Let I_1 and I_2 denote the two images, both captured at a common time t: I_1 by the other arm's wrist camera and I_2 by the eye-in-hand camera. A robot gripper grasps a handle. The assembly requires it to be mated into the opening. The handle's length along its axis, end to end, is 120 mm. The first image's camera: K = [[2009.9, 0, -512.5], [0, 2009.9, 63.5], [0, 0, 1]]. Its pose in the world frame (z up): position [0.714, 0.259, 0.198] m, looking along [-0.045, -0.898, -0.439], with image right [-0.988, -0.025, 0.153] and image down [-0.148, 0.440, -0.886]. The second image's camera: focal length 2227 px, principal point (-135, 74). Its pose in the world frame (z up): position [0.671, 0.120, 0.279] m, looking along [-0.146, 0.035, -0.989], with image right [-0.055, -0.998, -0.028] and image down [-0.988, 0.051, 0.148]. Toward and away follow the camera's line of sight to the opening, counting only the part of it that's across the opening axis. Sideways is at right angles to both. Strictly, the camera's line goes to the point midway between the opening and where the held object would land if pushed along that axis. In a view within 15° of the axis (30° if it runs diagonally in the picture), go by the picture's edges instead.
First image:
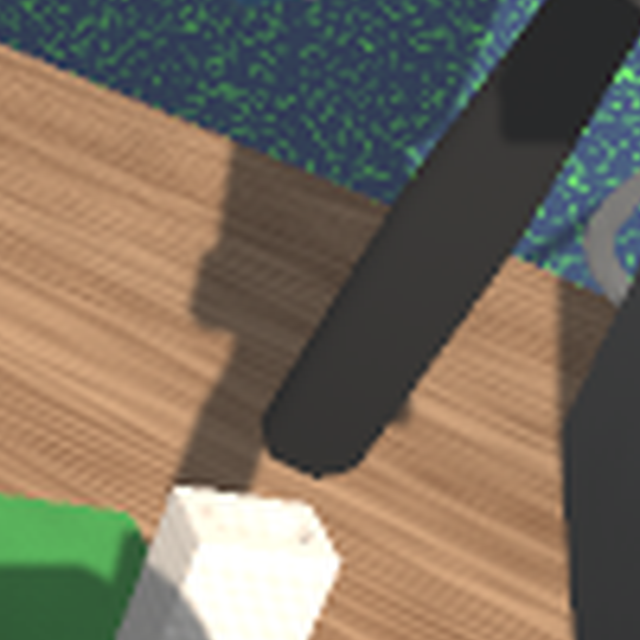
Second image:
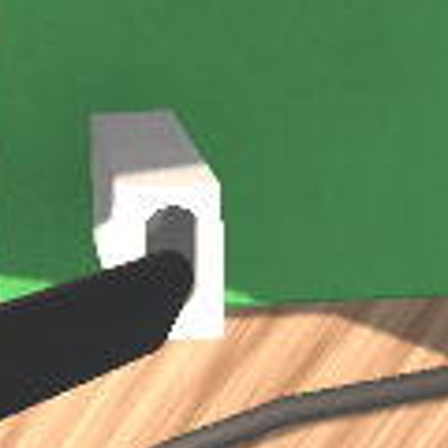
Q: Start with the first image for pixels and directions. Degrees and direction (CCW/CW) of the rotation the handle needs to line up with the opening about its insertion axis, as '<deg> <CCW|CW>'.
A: 26 CCW
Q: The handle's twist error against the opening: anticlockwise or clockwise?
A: The twist error is clockwise.
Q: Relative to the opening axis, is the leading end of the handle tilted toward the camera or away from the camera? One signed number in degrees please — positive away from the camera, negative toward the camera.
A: 25
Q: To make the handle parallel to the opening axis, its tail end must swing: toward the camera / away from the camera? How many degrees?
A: away, 25°
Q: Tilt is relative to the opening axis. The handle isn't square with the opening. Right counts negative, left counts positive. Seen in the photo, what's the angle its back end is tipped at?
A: -6°
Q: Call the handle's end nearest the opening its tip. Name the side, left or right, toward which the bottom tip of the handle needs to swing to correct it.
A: right
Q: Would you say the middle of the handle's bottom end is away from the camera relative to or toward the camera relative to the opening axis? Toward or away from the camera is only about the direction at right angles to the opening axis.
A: toward
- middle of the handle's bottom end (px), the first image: (297, 459)
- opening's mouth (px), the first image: (256, 523)
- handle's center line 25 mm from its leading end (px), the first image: (390, 320)
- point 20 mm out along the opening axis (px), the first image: (324, 355)
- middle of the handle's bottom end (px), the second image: (172, 296)
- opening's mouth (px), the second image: (173, 263)
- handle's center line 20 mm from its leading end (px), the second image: (88, 328)
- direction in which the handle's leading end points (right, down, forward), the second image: [0.45, -0.04, 0.89]
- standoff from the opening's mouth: 9 mm
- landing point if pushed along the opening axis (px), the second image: (161, 272)
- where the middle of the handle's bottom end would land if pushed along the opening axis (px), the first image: (267, 531)
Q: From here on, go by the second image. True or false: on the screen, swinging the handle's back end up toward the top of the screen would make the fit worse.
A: True
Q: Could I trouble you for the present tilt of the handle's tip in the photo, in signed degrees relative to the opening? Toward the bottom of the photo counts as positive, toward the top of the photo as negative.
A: +6°
